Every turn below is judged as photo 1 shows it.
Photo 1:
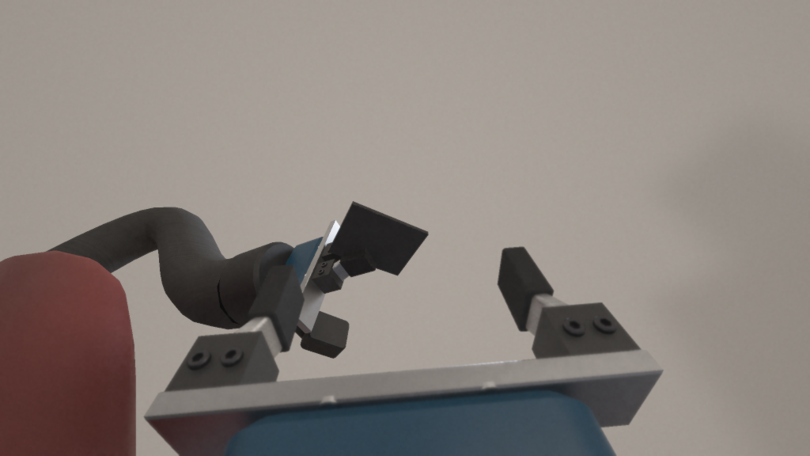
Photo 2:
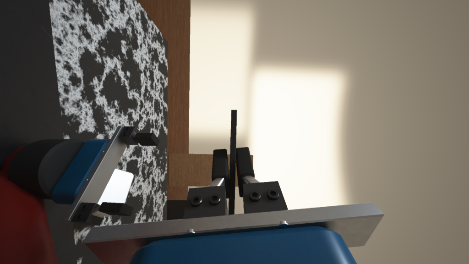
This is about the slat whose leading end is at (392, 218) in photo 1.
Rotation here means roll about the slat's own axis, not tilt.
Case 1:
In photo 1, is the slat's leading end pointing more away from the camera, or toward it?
Toward
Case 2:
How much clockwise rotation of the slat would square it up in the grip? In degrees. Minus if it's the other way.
6
